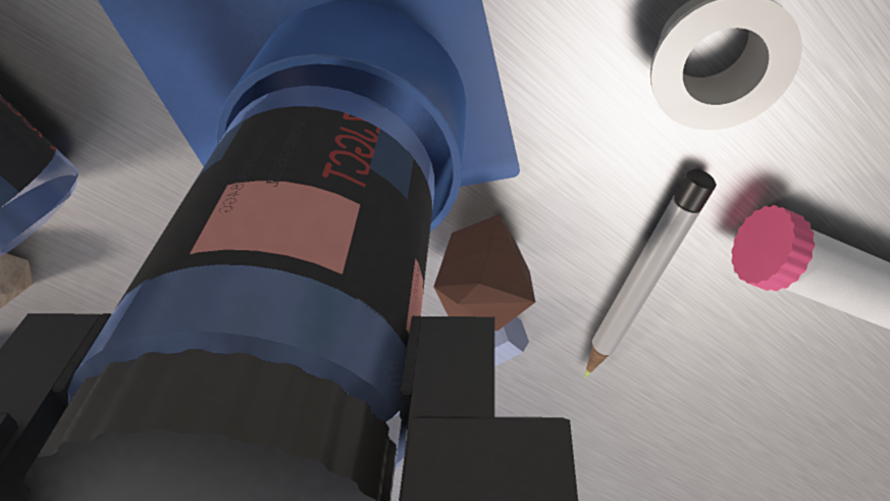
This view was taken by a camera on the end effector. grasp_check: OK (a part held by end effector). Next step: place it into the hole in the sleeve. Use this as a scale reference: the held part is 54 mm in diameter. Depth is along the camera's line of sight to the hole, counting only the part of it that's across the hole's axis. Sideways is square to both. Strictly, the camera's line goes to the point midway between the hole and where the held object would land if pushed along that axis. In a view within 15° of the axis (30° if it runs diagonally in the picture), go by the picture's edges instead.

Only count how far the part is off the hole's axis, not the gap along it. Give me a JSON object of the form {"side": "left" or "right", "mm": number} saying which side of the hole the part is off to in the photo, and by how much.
{"side": "left", "mm": 2}
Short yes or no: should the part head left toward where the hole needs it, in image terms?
No
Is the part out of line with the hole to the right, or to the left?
left
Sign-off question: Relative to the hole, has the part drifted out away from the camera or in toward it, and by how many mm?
In toward the camera, 3 mm
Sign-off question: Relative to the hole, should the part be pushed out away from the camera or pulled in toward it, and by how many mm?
Out away from the camera, 3 mm
